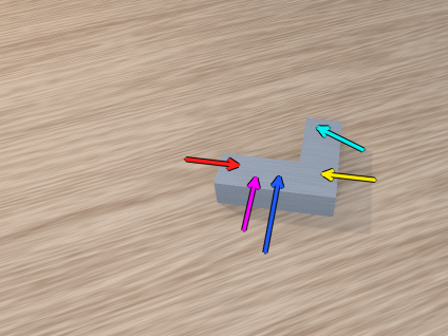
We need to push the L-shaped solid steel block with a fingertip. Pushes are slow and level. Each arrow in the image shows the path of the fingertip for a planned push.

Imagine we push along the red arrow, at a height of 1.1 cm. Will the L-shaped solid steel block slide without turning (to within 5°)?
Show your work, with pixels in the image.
The push goes from [186, 159] to [237, 165].
In the image, it goes mostly right.
The center of mass is at [292, 172].
The push's line passes through the center of mass.
Pushing right, through the center of mass, slides it with almost no turn.
Answer: Yes
